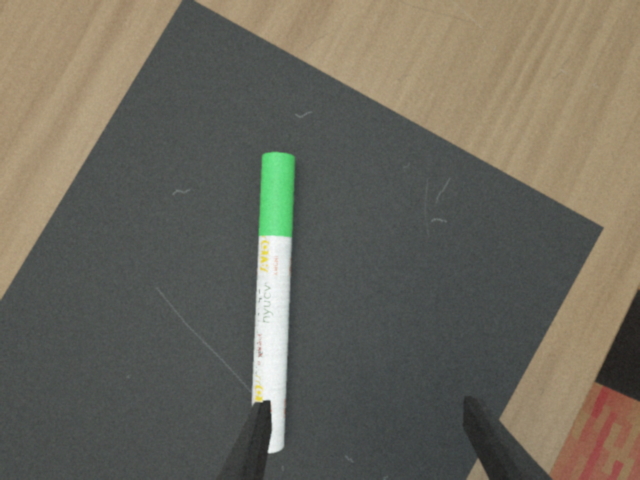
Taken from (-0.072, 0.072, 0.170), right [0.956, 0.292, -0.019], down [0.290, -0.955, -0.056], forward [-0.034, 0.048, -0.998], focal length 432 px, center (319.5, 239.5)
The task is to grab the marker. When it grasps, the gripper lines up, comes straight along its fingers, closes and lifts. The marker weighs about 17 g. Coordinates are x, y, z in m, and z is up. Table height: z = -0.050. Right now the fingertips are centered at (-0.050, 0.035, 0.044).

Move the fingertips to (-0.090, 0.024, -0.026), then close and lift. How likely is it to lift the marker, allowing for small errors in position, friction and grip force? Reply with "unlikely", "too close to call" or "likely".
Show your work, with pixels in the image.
Open fingertips: (198, 358) and (319, 356)
Their height above the table: 0.024 m
Way in: clear.
Between the pads: nothing. They close 0.008 m short of it.
Answer: unlikely

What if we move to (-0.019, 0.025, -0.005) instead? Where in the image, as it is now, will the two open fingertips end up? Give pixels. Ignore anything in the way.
(352, 420) and (490, 417)

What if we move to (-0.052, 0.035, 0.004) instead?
(280, 375) and (424, 372)

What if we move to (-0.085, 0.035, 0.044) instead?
(155, 377) and (343, 373)

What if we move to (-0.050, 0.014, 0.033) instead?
(256, 468) and (432, 465)

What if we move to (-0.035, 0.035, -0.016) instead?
(323, 375) and (451, 372)

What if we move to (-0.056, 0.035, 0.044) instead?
(250, 407) and (441, 404)
